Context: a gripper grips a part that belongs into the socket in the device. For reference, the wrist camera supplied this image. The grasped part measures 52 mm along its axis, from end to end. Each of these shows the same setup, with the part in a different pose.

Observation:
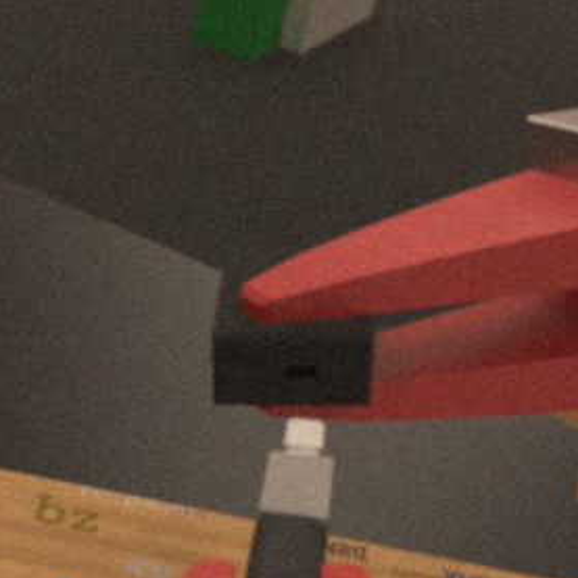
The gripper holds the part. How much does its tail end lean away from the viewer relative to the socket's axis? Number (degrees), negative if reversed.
0

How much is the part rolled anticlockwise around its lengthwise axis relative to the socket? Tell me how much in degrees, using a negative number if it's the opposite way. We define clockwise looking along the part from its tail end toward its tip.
-5
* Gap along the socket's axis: 21.2 mm

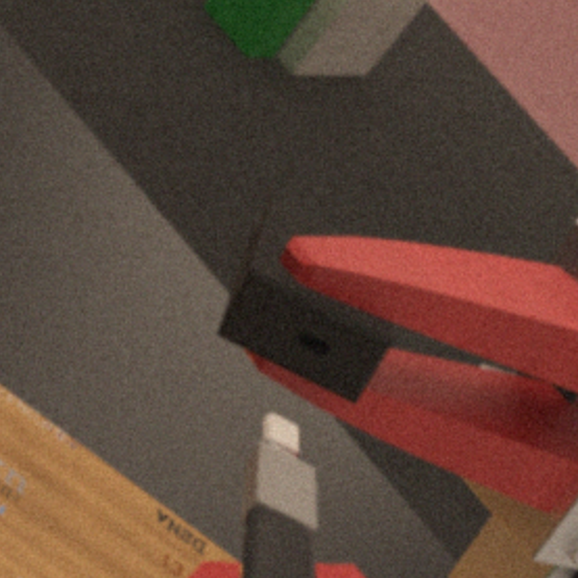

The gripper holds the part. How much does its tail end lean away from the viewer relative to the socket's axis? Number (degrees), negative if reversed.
1

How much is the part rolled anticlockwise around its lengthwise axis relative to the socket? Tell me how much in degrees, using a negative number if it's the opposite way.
-2
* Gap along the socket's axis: 23.3 mm

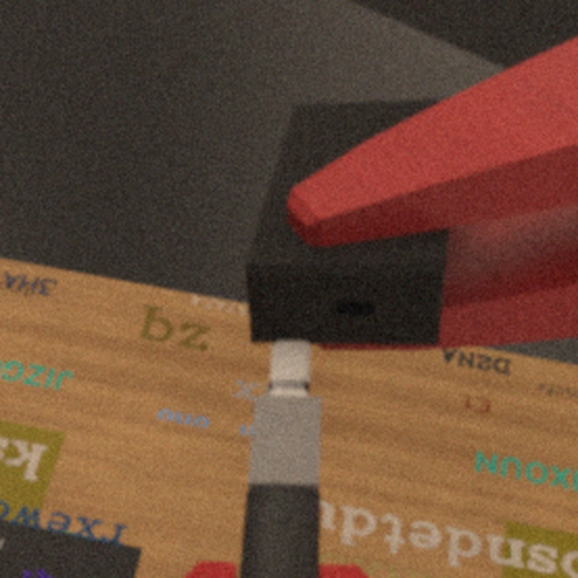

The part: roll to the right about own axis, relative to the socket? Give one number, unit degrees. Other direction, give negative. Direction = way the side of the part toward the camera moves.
3
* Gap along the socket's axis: 2.6 mm

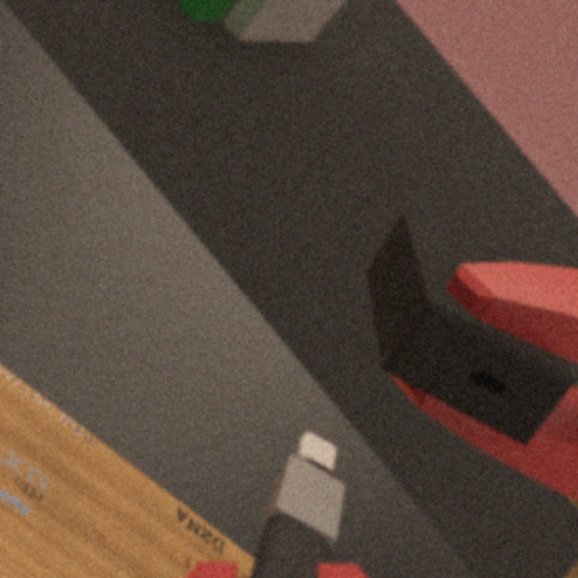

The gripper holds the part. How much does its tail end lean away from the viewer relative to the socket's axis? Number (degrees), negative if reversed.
-5

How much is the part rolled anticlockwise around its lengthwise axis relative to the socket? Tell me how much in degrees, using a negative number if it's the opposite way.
1
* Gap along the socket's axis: 12.2 mm
